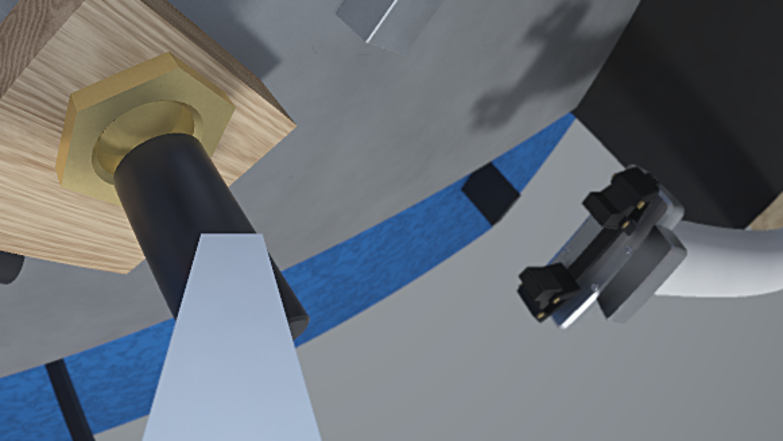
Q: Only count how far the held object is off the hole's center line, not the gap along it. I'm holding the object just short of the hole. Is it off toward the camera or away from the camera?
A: It's off away from the camera.
